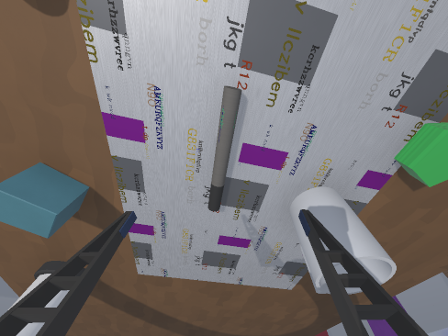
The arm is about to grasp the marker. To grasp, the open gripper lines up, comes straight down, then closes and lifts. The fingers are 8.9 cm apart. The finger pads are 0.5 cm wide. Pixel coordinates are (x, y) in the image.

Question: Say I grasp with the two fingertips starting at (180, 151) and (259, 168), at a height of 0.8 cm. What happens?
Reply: It's held firmly, and lifts cleanly.
